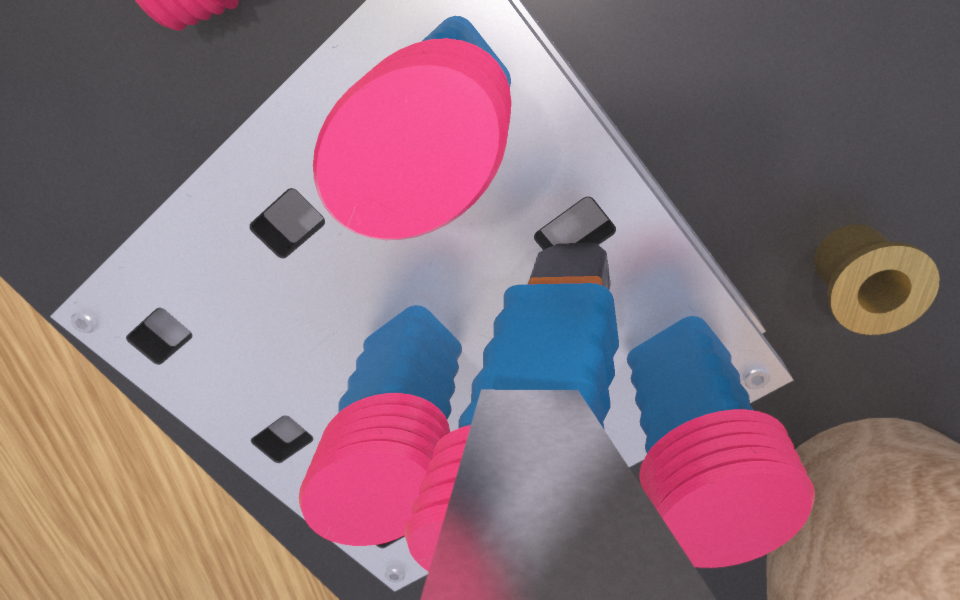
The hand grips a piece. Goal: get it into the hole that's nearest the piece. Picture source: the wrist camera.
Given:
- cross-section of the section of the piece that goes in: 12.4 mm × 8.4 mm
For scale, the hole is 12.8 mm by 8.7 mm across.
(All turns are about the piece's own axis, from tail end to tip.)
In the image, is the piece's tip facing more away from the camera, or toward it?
Away
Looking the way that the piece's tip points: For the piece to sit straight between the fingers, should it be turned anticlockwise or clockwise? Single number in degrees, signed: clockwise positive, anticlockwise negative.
+9
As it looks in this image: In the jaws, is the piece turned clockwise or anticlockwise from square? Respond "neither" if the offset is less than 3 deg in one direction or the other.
Anticlockwise
